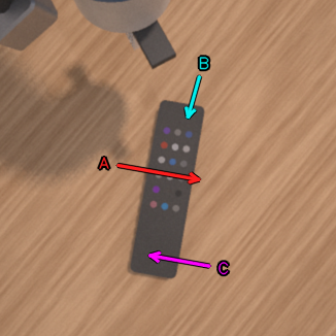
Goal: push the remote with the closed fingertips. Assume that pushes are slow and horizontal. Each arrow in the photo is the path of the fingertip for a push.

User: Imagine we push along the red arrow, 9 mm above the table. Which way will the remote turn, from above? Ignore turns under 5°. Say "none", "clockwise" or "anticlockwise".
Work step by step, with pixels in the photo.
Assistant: The push goes from (118, 165) to (198, 179).
In the photo, it goes mostly right.
The center of mass is at (168, 188).
The push's line passes above the center of mass.
Pushing right, above the center of mass, turns it clockwise.
Answer: clockwise
